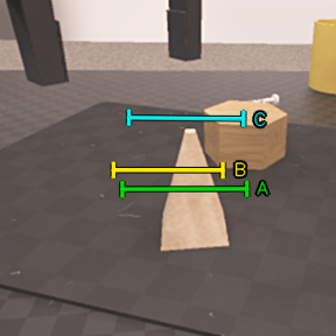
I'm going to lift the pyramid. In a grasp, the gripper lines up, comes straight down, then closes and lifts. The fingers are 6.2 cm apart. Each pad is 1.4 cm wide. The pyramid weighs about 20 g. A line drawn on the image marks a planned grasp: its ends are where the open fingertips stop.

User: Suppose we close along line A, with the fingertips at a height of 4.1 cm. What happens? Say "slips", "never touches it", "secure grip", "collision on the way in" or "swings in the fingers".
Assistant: never touches it
